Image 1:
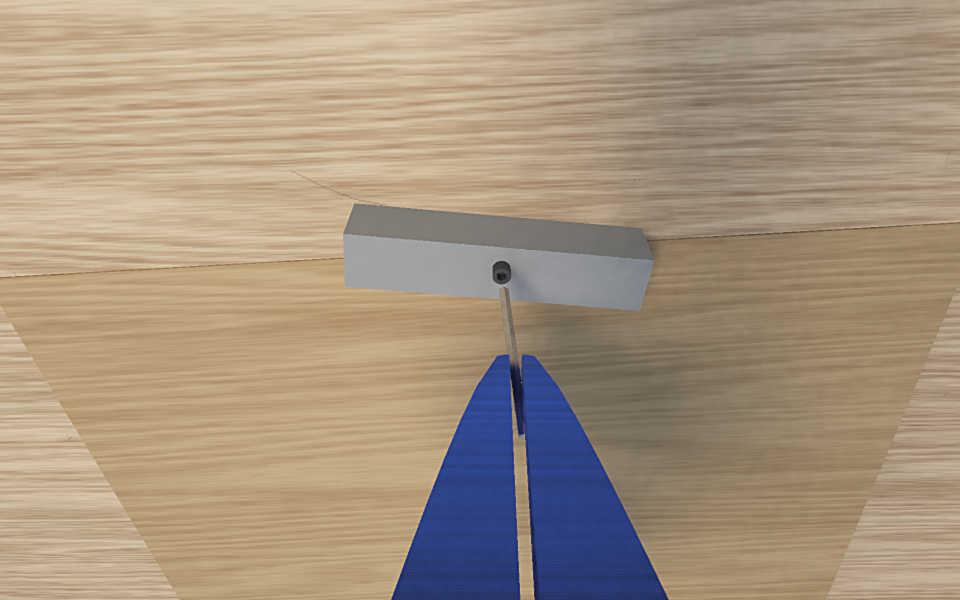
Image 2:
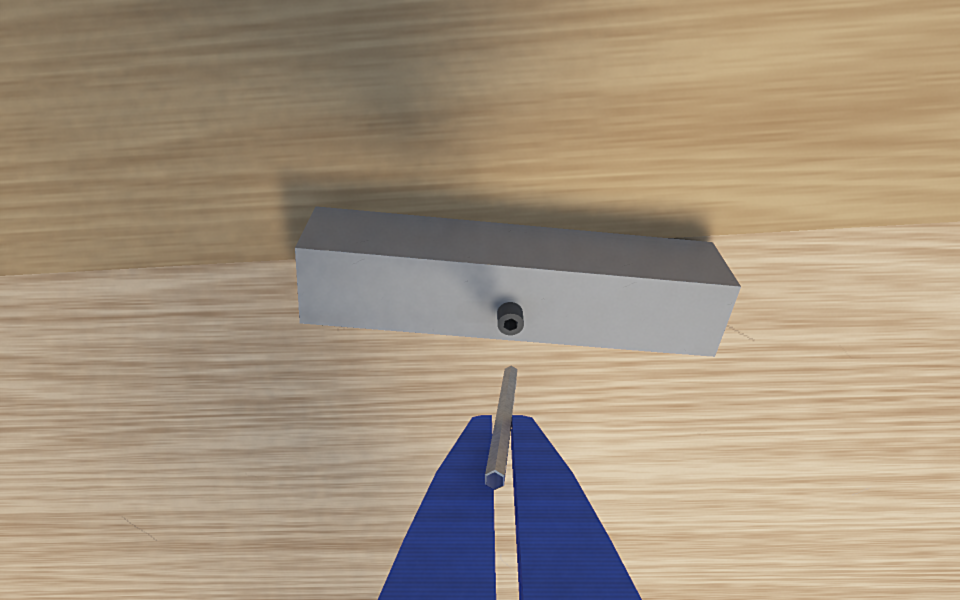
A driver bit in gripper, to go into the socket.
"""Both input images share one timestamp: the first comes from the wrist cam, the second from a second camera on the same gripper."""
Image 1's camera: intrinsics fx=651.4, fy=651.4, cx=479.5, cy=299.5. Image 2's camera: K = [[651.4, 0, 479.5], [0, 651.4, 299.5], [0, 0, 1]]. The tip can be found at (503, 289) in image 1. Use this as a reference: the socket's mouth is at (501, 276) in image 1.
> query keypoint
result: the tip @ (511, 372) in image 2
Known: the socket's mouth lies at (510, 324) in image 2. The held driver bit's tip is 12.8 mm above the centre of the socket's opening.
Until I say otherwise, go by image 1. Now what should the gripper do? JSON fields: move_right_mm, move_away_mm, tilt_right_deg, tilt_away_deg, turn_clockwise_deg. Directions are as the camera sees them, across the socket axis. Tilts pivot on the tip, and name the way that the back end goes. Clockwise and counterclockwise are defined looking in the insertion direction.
{"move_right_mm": -0.5, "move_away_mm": 3.6, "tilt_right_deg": -5, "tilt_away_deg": -20, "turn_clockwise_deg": 5}

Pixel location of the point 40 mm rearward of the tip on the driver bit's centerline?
(519, 408)

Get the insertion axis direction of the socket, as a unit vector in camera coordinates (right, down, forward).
[0.01, -0.58, 0.82]

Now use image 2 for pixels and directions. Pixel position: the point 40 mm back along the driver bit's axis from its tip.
(498, 455)

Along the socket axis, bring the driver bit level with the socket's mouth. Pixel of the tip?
(508, 337)

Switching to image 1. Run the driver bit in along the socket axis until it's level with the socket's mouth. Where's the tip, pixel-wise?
(502, 267)

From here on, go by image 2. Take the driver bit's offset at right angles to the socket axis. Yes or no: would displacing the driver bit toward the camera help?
Yes

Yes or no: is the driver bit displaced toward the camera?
No
